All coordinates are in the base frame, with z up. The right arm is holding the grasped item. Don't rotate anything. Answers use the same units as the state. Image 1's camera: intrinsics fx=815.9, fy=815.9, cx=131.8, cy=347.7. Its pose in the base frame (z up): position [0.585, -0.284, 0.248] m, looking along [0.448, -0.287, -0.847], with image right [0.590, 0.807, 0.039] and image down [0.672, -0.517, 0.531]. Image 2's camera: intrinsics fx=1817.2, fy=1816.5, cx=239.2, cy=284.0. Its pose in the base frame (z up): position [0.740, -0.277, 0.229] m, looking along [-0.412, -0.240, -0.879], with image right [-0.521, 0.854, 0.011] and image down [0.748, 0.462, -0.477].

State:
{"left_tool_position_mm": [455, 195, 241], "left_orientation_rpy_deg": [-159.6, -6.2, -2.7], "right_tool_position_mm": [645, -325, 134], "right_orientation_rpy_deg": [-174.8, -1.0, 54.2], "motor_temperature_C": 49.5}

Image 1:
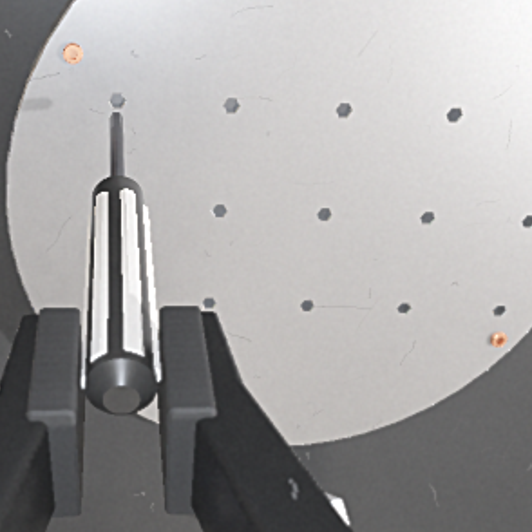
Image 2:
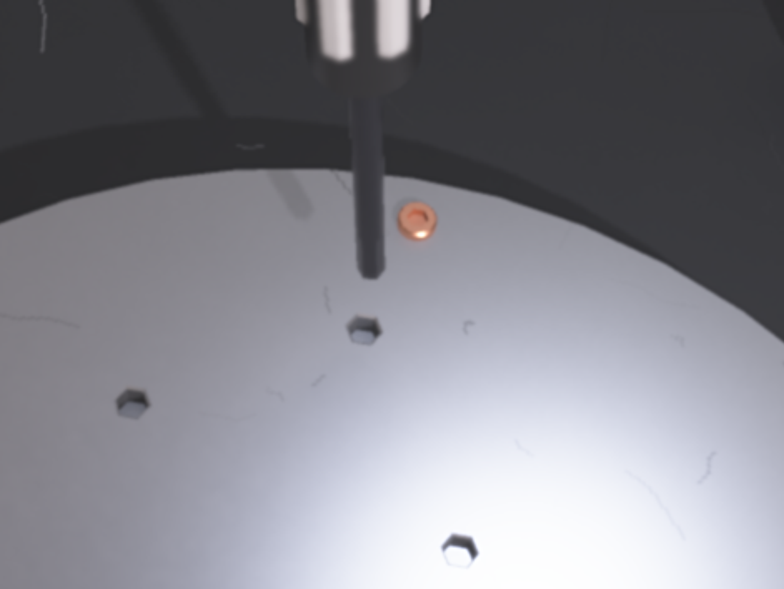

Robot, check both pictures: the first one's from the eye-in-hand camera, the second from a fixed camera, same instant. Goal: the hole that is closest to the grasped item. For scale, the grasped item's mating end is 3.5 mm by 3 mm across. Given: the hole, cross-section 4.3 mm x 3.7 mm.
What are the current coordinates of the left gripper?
[455, 195, 241]
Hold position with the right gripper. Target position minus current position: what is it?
[0, 0, 0]
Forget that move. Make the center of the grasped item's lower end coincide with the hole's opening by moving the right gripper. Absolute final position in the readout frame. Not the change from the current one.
[645, -325, 119]
